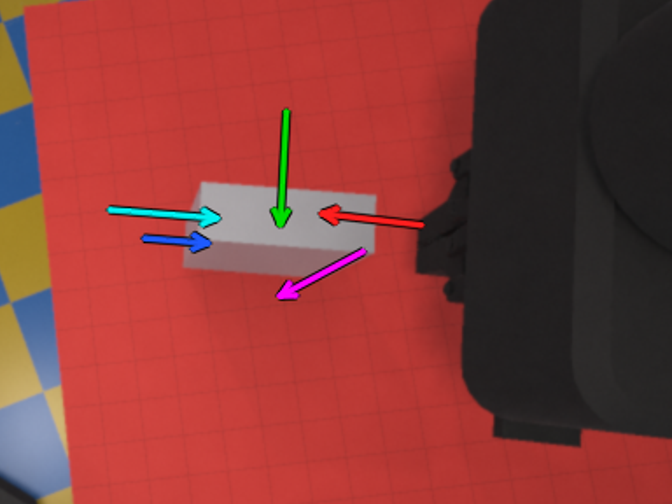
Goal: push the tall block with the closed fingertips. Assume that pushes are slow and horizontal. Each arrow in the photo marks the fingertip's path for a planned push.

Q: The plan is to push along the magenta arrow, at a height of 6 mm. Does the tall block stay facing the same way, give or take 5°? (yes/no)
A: no
